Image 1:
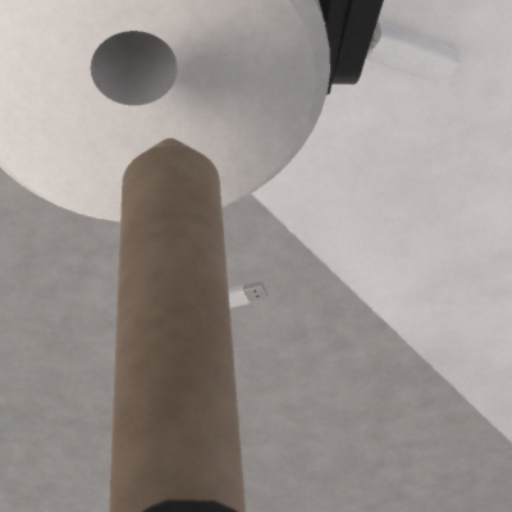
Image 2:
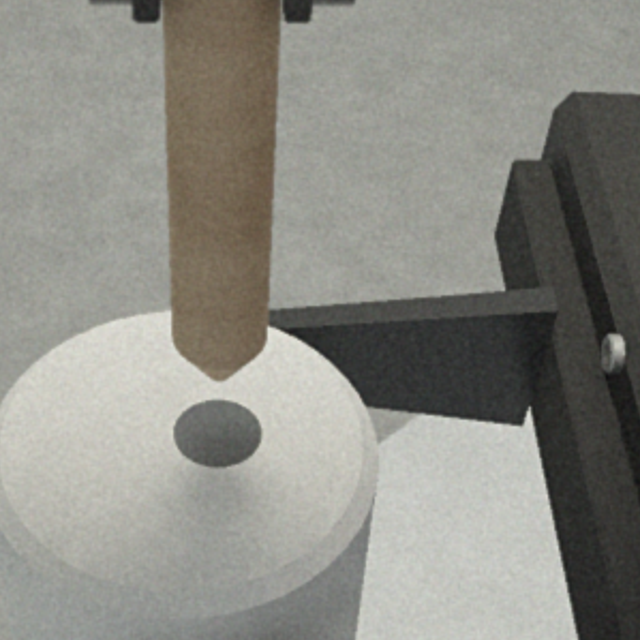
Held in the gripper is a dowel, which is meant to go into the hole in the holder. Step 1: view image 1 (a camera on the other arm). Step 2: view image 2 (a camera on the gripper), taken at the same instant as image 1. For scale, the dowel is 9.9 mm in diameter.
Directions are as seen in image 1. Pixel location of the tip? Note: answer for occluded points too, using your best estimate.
[170, 147]
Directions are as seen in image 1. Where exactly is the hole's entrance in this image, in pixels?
[133, 69]
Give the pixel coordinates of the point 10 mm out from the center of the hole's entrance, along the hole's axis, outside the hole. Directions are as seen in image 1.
[132, 121]
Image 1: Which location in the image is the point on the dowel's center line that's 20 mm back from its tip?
[172, 287]
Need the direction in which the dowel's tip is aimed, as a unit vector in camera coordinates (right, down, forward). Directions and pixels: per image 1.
[0.03, -0.74, 0.67]
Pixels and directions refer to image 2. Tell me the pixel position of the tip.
[219, 373]
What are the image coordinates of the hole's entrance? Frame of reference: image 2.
[217, 432]
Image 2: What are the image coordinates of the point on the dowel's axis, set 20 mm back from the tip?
[220, 231]
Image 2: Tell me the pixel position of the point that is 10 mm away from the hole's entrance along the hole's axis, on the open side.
[218, 373]
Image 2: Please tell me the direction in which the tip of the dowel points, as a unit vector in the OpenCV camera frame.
[0.00, 0.71, 0.71]
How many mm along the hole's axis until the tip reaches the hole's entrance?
14 mm
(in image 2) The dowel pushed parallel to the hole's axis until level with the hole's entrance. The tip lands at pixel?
[218, 460]
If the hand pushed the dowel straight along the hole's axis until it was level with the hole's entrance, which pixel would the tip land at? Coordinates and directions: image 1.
[168, 69]
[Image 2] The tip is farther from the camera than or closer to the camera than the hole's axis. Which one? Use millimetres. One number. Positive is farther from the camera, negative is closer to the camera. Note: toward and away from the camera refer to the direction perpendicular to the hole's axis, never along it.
-4
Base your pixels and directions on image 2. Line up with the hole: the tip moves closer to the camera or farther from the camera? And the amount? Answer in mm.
4 mm farther
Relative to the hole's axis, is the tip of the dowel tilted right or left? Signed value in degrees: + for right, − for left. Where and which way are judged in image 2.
0
